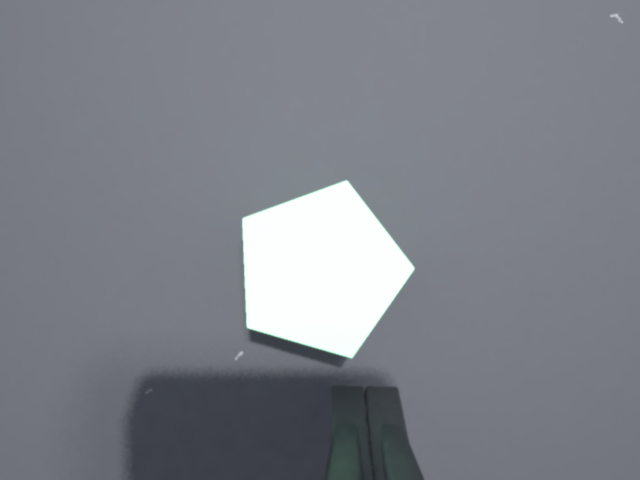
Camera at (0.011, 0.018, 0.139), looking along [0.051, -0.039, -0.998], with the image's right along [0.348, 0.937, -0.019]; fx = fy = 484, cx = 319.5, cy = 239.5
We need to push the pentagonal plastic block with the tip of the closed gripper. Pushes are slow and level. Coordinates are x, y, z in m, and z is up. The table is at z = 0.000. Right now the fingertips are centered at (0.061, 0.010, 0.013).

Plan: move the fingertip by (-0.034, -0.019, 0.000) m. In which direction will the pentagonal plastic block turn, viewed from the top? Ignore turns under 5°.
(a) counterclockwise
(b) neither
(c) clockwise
c
